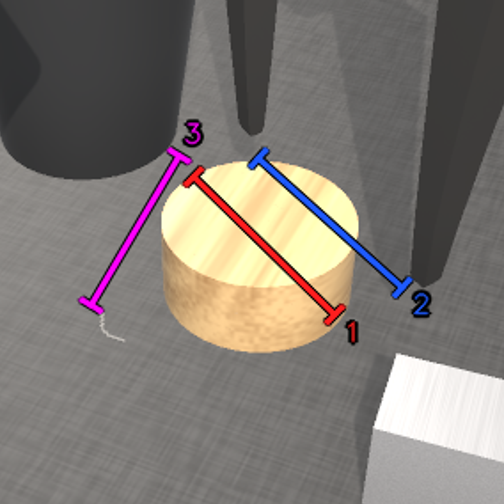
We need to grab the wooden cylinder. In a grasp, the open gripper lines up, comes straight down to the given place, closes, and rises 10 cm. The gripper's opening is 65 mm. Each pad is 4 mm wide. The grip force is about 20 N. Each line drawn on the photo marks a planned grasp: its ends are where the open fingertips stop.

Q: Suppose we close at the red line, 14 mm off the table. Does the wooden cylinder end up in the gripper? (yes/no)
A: yes
